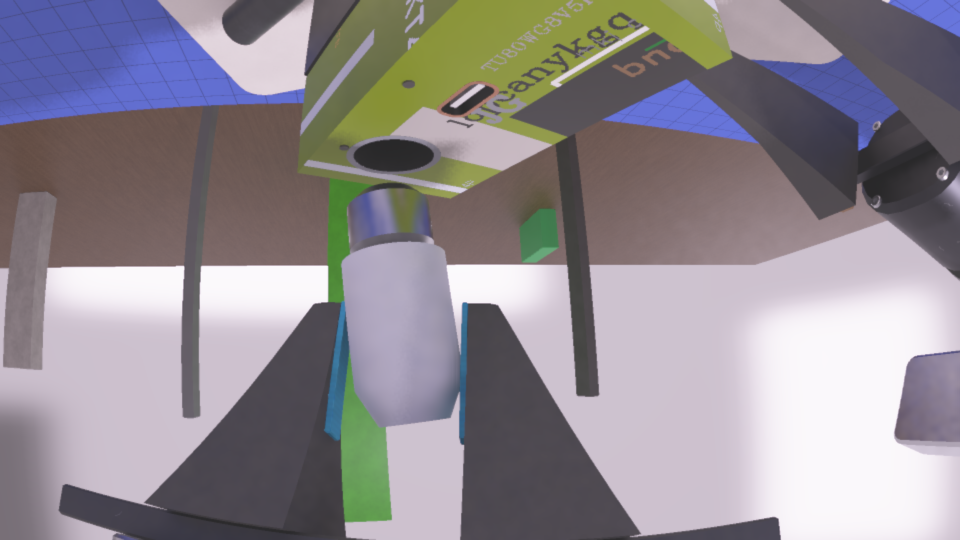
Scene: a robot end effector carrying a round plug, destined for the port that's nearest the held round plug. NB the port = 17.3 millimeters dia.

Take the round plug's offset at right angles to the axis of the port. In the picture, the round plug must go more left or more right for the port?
More right

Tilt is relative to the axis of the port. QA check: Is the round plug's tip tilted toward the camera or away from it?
The tip is tilted 5° away from the camera.

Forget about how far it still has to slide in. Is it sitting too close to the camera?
Yes

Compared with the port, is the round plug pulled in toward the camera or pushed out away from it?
Pulled in

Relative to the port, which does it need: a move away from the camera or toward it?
away

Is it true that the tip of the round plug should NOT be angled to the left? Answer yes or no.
yes

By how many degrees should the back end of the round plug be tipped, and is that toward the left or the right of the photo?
5°, toward the left.
